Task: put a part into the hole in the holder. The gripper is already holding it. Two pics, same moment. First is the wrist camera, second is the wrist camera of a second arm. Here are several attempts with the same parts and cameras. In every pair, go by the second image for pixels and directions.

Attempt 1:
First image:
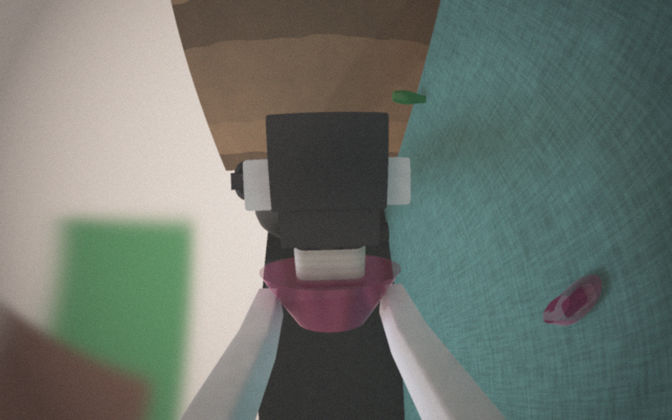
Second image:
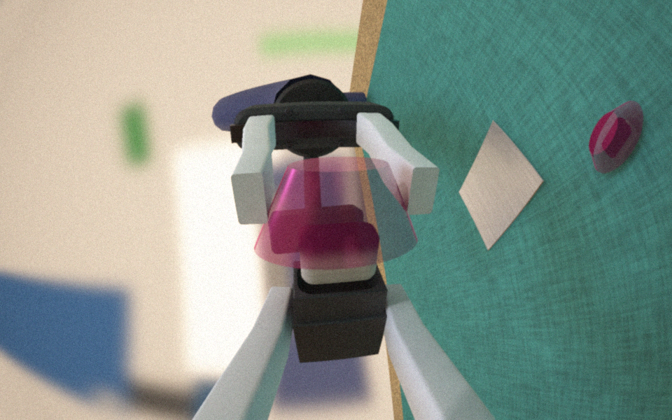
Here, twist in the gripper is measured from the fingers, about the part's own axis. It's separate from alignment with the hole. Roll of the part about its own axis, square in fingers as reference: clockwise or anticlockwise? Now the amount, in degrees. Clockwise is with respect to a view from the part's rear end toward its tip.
0°
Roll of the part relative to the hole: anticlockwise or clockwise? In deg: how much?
0°
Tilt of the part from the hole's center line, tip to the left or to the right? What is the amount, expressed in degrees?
0°
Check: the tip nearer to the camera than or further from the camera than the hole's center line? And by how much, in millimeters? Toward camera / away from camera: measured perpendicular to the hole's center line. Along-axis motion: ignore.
0.0 mm
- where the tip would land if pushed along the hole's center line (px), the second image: (337, 275)

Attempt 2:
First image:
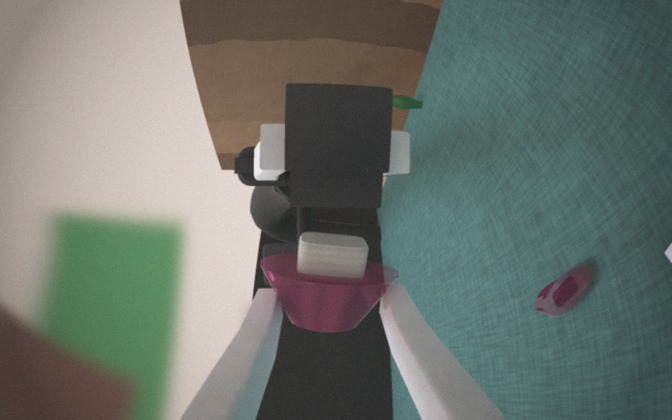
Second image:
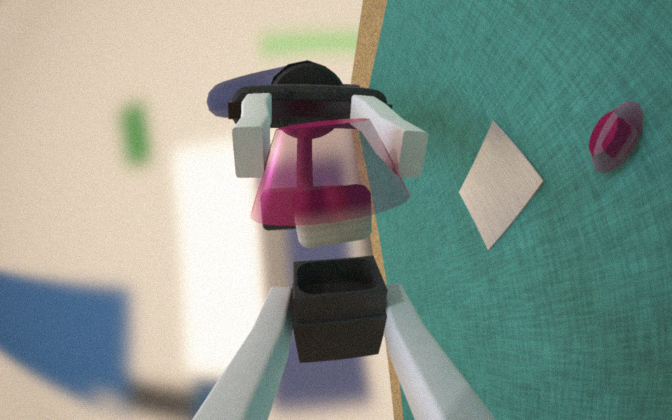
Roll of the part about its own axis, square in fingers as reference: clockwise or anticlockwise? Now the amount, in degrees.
0°
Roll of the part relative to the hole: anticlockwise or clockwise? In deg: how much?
anticlockwise, 1°
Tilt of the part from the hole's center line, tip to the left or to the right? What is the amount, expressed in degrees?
right, 6°
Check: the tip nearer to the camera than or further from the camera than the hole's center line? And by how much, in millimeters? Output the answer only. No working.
further, 6.9 mm
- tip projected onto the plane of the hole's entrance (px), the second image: (334, 262)

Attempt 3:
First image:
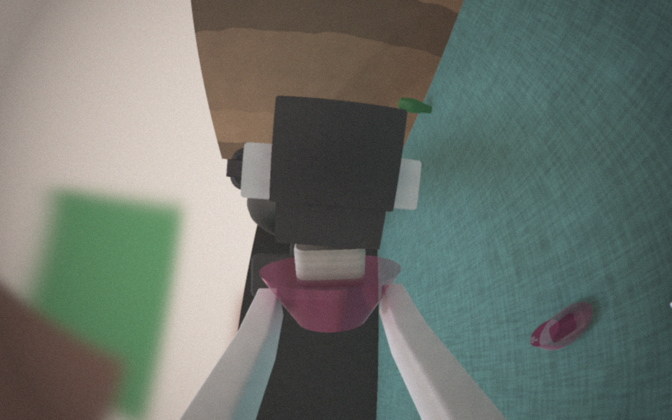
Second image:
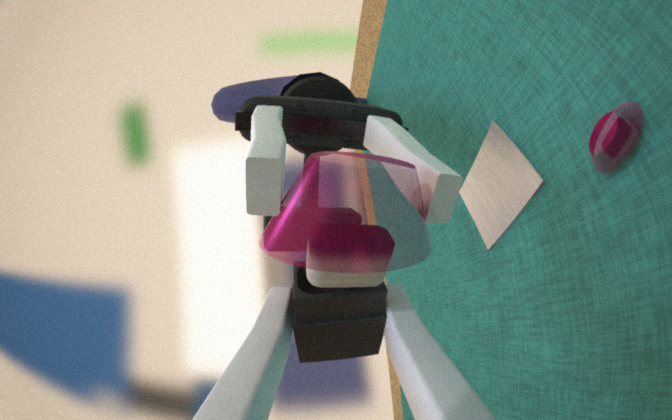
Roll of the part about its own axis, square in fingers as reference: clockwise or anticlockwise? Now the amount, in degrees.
0°
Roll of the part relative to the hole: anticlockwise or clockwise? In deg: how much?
0°
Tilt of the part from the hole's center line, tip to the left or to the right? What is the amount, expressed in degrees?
left, 7°
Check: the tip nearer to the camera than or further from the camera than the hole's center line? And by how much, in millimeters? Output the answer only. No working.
nearer, 4.7 mm
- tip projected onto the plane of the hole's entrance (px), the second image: (344, 285)

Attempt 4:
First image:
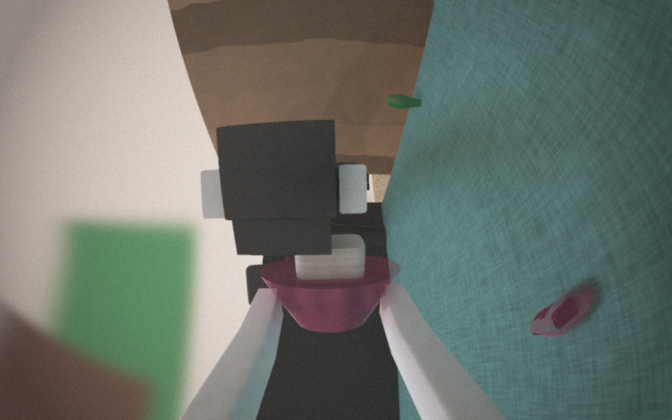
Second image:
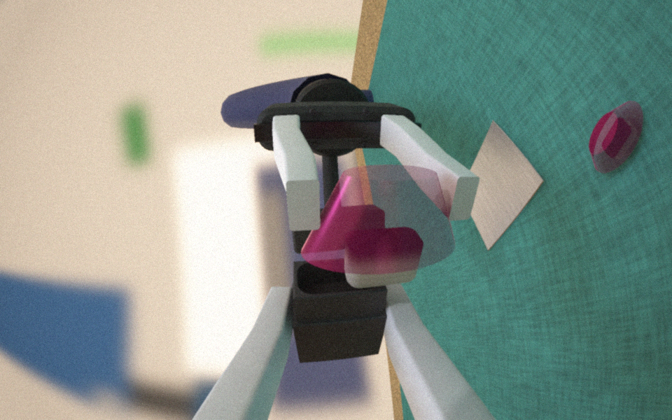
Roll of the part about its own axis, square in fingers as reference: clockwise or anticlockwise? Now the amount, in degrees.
0°
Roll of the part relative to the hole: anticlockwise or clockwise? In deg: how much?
clockwise, 1°
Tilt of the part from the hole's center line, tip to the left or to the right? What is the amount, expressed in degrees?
0°
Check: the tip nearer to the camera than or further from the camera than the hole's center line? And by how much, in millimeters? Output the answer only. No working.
further, 2.4 mm
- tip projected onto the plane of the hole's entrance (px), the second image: (379, 273)

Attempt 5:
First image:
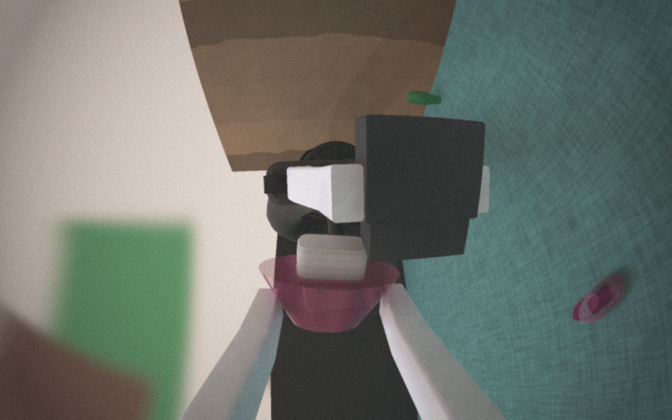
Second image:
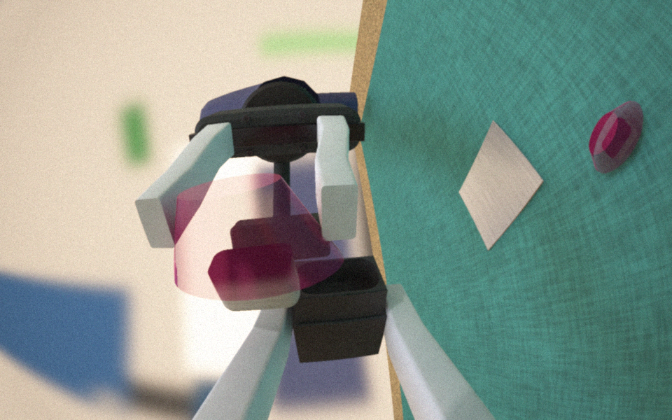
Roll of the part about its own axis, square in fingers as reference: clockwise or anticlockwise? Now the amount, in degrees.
clockwise, 1°
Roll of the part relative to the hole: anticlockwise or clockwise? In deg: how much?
clockwise, 1°
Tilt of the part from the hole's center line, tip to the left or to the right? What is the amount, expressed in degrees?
right, 6°
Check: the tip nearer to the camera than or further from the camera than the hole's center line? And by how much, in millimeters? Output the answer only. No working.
nearer, 7.6 mm
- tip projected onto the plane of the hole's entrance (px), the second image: (263, 298)

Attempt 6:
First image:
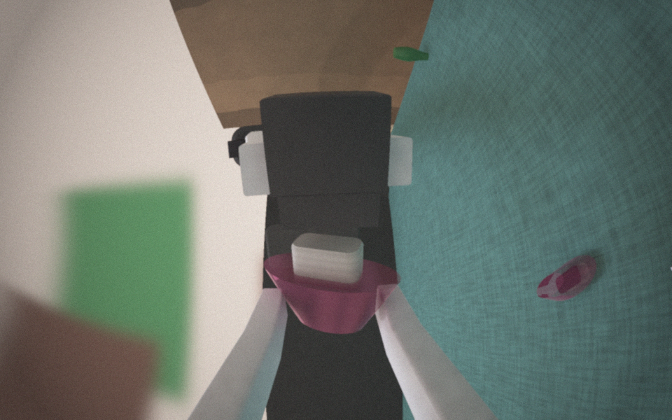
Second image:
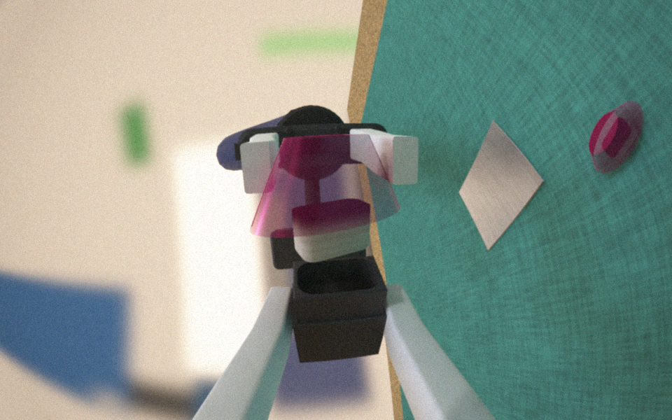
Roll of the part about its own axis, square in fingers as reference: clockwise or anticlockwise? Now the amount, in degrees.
anticlockwise, 19°
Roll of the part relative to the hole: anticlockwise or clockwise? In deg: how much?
anticlockwise, 19°
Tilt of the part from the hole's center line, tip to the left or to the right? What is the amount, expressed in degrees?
right, 2°
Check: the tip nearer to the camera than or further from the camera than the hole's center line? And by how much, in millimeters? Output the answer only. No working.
further, 3.8 mm
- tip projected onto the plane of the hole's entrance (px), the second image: (332, 267)
